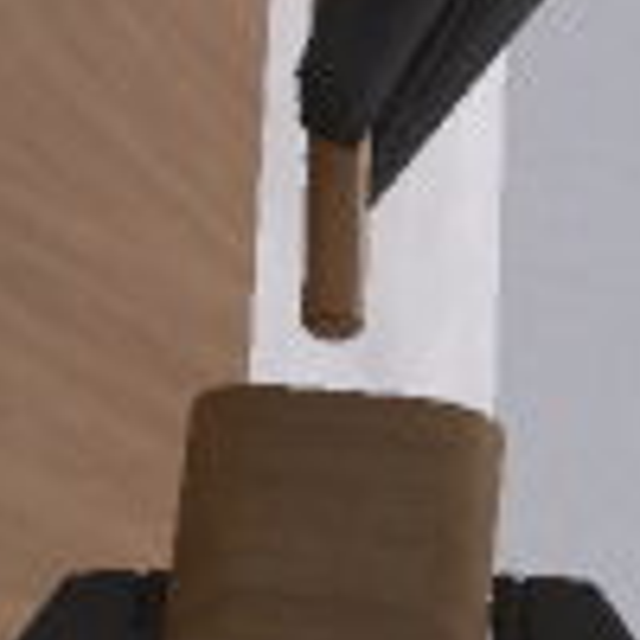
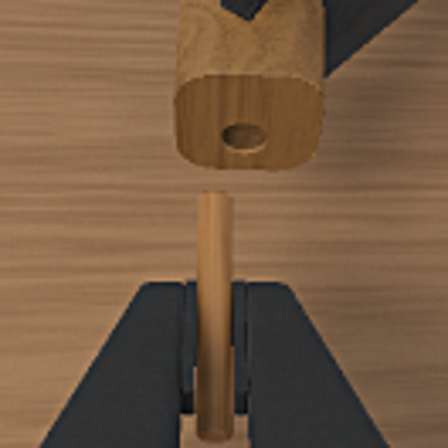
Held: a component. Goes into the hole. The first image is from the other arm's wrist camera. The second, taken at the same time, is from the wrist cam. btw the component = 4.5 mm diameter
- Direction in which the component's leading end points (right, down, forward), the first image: [-0.02, 0.98, -0.18]
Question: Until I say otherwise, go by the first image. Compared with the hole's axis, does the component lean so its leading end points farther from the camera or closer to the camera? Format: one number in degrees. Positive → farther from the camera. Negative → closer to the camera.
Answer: 1.2
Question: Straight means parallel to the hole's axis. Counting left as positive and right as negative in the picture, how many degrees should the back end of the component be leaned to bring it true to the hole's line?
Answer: -4.5°
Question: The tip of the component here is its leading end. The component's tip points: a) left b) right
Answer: b
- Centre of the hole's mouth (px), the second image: (243, 139)
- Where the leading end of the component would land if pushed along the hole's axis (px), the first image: (318, 459)
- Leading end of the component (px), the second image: (215, 196)
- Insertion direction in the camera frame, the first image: [-0.10, 0.97, -0.20]
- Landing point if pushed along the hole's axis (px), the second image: (217, 136)
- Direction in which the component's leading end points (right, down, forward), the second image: [0.00, -0.94, 0.34]
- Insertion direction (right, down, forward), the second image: [0.03, -0.91, 0.41]
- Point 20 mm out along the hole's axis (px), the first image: (340, 165)
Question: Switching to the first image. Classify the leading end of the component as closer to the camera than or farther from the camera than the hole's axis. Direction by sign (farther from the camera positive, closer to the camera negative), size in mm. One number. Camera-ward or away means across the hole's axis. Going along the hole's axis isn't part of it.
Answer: 3
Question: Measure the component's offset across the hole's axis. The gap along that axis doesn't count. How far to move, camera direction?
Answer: 3 mm toward the camera.
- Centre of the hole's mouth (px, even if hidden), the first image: (308, 441)
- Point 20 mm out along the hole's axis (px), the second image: (240, 273)
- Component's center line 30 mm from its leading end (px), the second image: (214, 424)
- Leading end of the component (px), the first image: (332, 332)
